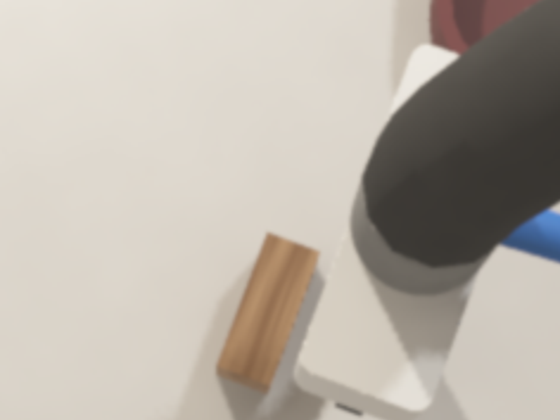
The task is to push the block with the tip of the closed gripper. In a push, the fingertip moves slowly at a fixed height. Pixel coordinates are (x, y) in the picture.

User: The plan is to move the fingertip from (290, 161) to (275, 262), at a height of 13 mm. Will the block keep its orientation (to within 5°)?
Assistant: Yes
